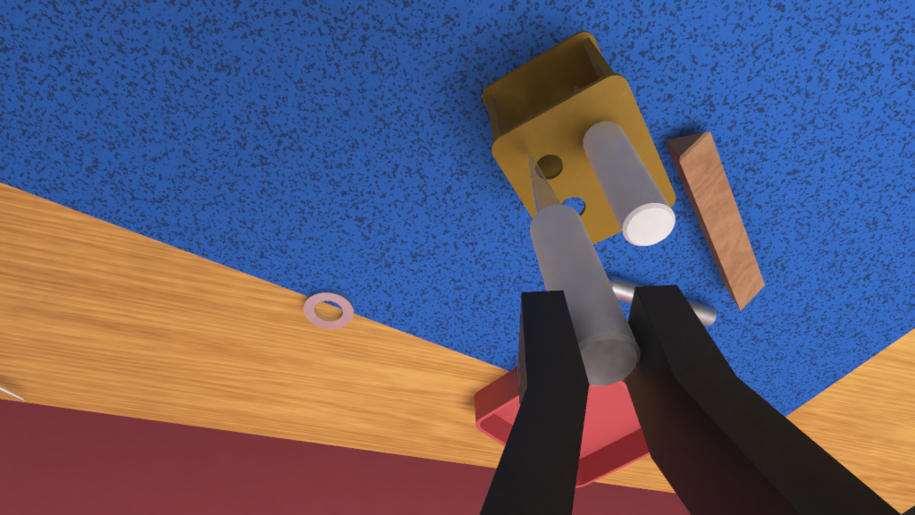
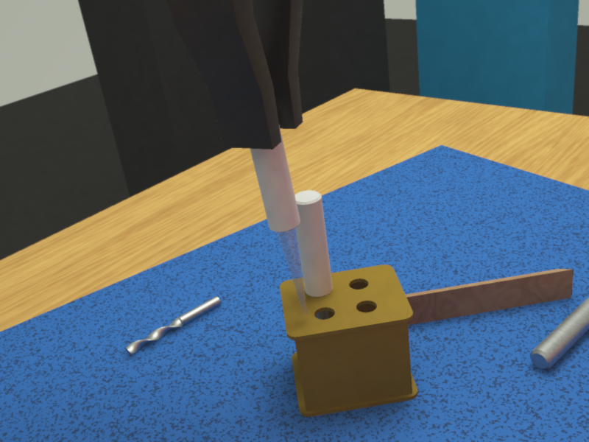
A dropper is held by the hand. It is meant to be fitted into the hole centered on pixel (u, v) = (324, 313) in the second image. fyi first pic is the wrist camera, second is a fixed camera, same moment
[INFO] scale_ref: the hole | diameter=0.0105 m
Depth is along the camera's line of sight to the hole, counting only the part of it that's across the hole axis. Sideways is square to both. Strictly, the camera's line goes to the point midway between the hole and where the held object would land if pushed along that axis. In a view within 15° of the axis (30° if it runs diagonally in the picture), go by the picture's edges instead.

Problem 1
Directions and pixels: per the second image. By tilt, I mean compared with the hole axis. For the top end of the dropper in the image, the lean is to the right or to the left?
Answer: left
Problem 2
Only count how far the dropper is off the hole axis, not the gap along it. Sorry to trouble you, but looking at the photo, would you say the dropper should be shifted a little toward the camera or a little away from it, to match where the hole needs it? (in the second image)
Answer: away
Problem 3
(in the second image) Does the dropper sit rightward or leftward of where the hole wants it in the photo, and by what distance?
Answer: Leftward, 9 mm
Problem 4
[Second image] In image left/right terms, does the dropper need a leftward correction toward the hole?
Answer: No
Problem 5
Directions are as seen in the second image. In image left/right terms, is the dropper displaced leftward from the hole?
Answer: Yes
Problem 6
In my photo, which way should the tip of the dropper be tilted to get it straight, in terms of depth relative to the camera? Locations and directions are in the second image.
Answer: Away from the camera
